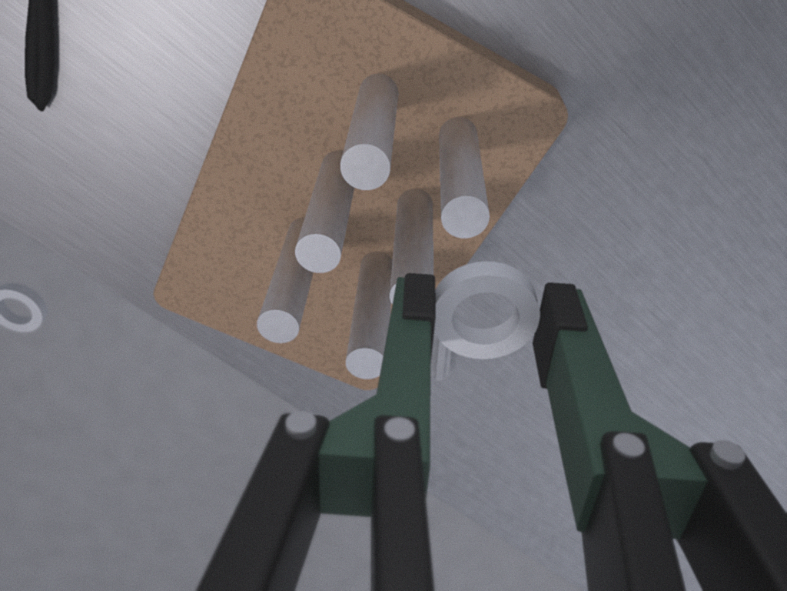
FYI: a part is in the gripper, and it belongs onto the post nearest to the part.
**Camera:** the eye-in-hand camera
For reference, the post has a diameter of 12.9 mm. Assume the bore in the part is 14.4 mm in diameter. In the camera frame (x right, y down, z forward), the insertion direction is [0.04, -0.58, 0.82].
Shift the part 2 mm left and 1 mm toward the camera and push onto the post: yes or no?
Yes. It's already straight, so go ahead.
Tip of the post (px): (465, 217)
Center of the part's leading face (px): (483, 303)
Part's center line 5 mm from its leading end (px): (485, 318)
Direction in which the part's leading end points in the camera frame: [0.04, -0.60, 0.80]
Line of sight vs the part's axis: 38°
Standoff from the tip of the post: 38 mm
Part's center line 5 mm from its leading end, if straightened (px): (485, 317)
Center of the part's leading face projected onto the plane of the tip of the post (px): (474, 218)
